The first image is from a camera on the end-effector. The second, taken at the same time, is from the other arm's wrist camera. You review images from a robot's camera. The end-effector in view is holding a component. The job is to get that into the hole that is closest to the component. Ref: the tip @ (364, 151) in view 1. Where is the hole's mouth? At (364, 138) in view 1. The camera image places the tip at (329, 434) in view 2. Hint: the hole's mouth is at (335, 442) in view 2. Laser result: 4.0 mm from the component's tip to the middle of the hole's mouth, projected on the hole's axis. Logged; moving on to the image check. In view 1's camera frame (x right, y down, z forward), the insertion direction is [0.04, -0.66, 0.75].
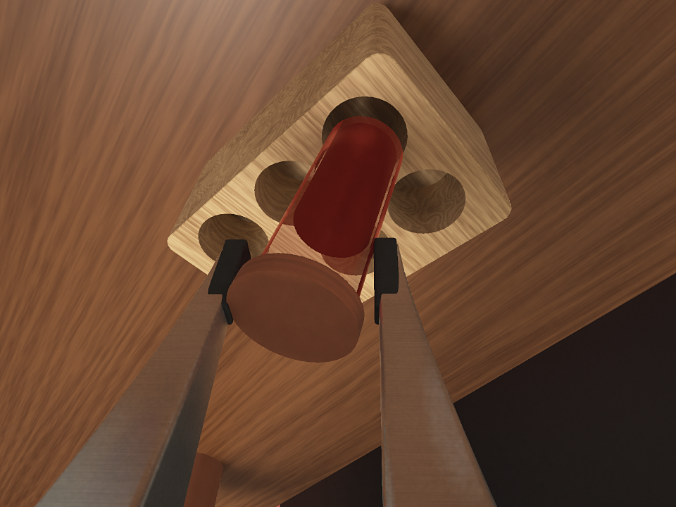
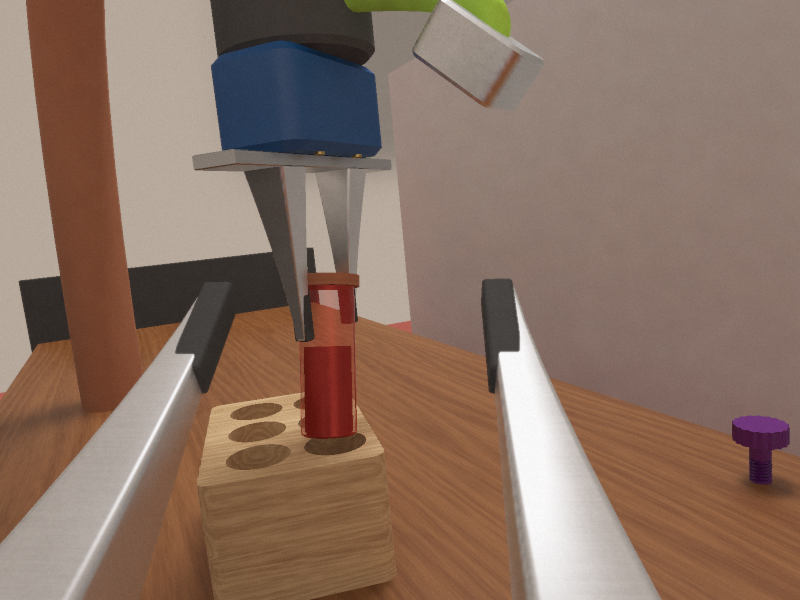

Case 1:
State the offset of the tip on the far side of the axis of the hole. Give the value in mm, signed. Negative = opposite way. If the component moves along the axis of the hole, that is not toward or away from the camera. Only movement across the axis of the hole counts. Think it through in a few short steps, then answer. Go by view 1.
View 1: tip at (364, 151), hole at (364, 138)
View 2: tip at (329, 434), hole at (335, 442)
Let g be the gap along the axis, d the offset away from view 1's camera, and s the offset to the right in view 1
s ≈ 0.2 mm
In view 1 it looks 4.5 mm out along the axis: 0.45 g + 0.89 d = 4.5
In view 2 it looks 4.3 mm out along the axis: 0.94 g + 0.21 d - 0.28 s = 4.3
Solving: g = 4.0 mm, d = 3.1 mm
Answer: 3.1
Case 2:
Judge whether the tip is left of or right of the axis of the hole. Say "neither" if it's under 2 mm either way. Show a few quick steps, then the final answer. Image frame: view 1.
Tip at (364, 151), hole at (364, 138)
Gap along the axis ≈ 4.0 mm
Pushed straight in, it lands at (364, 145)
Its miss has a component of 0.6 px right
Scale that way ≈ 2.76 px/mm
Offset = 0.6 / 2.76 = 0.2 mm
Answer: neither
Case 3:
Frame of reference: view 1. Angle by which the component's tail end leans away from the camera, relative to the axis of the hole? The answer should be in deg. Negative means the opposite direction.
2
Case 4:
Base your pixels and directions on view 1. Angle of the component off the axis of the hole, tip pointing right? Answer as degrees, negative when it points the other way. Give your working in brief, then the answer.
Tip at (364, 151)
50 mm back along its center line: (325, 241)
If it were straight, that would be at (363, 239)
The difference has a component of 38.3 px left
At about 3.56 px/mm, that's 38.3 / 3.56 = 10.8 mm
Its tail end leans asin(10.8 / 50) = 12° that way, so its tip points right
Answer: 12
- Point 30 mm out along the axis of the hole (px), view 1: (363, 183)
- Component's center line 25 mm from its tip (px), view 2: (328, 384)
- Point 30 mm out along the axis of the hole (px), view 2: (328, 384)
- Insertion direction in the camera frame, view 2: [0.09, 0.98, 0.15]
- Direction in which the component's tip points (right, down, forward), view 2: [0.03, 1.00, -0.06]
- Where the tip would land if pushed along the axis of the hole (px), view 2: (330, 442)
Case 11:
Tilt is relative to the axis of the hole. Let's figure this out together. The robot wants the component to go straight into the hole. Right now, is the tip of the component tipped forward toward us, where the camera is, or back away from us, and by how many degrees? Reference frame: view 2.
Forward toward us, 11 degrees.
